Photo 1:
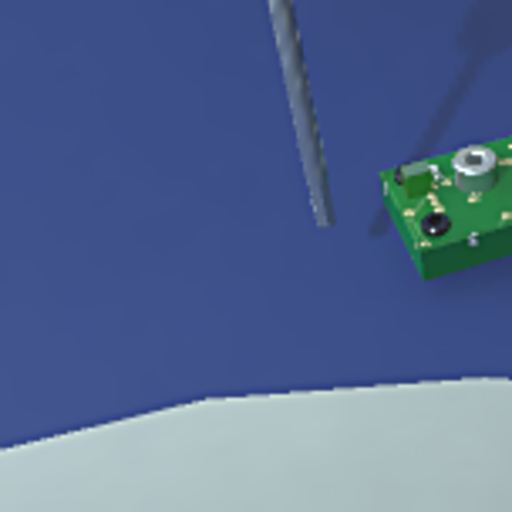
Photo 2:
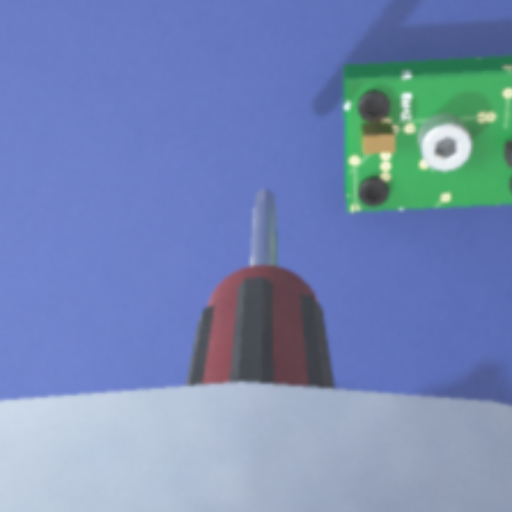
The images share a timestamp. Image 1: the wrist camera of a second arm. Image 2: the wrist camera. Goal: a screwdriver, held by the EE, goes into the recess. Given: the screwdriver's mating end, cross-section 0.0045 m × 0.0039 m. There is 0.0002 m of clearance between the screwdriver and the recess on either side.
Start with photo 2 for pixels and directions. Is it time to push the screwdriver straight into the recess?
No. Swing the screwdriver's rear end 3 degrees left and 11 degrees away from the camera, pivoting on its tip. Turn it 3 degrees counterclockwise, as seen from its rear end. Shift the screwdriver 37.8 mm right and 3.4 mm toward the camera. Then push it straight in.
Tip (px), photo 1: (326, 224)
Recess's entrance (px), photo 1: (475, 158)
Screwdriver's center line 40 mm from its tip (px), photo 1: (288, 40)
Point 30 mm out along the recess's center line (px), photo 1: (468, 41)
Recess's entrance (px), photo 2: (447, 148)
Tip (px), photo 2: (265, 198)
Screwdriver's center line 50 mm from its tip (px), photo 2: (264, 282)
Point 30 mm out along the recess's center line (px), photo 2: (475, 219)
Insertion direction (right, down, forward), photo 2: [0.01, -0.55, 0.84]
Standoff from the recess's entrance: 0.5 mm
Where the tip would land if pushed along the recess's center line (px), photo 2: (265, 197)
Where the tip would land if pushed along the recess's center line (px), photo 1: (327, 226)
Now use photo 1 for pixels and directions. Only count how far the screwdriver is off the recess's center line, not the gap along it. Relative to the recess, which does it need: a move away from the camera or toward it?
away
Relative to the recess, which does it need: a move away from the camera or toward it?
away
